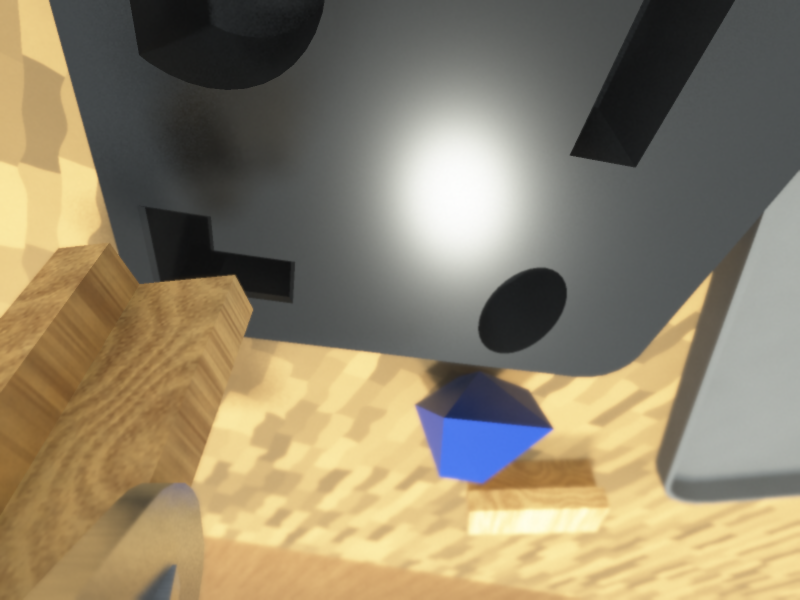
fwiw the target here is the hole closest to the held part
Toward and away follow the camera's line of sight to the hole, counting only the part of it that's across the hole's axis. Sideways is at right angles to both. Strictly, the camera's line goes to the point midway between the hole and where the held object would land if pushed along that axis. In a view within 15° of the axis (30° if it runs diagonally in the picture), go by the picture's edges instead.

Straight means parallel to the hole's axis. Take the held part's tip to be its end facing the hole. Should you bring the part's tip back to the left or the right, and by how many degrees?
The left, 2°

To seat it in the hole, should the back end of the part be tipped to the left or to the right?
right

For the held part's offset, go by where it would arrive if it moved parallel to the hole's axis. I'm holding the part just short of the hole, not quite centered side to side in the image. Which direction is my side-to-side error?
Leftward.

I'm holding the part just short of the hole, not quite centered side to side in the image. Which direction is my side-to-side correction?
Rightward.

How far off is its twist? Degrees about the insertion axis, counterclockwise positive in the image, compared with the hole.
+20

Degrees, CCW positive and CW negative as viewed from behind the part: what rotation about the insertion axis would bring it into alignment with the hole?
-20°

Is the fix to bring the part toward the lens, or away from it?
Away from the lens, 12.1 mm.
